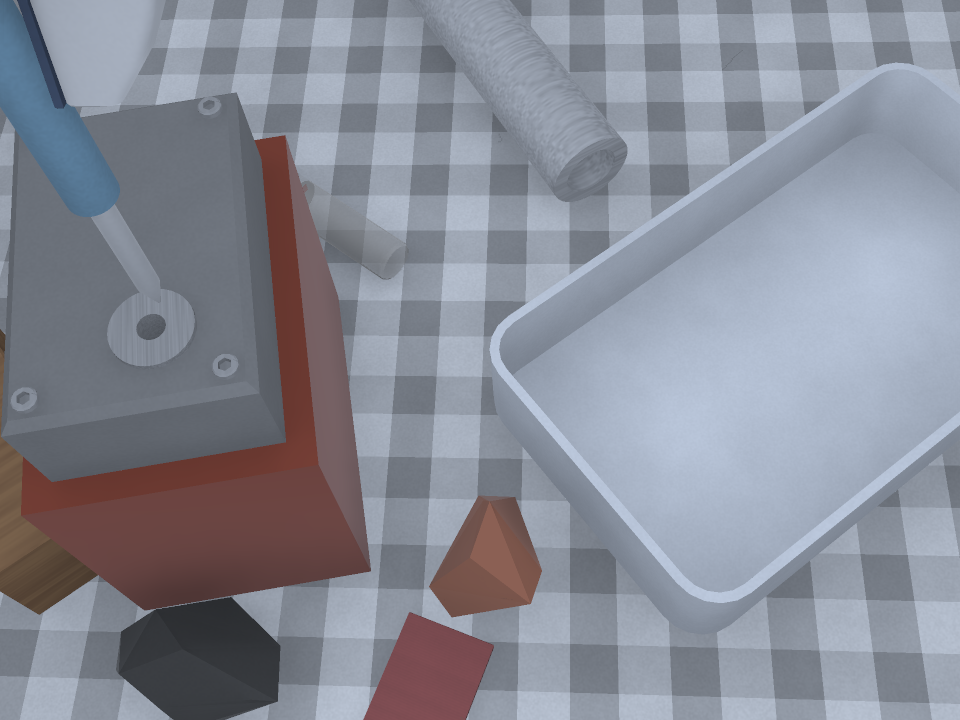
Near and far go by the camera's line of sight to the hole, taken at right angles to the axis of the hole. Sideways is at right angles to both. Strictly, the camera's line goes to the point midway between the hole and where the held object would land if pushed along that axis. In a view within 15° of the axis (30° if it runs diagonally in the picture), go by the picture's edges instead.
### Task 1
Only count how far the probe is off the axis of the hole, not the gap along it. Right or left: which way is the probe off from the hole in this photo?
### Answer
It's off to the right.
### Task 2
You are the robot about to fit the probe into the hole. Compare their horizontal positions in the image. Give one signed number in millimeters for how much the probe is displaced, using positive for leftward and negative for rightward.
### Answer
-3.9 mm
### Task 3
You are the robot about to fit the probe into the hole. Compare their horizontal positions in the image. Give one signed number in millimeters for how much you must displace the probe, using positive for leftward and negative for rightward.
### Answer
+3.9 mm
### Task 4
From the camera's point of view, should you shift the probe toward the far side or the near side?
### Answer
The near side
